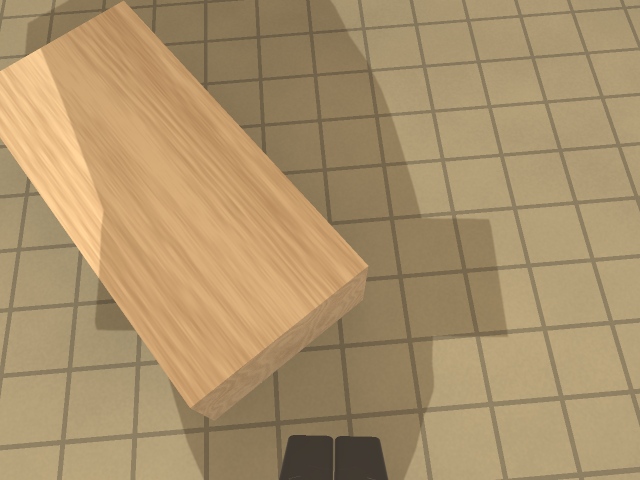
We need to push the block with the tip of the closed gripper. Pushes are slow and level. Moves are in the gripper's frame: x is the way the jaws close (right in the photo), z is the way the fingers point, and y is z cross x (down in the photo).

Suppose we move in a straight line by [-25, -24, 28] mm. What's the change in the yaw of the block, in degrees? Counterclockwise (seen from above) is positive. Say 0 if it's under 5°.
0
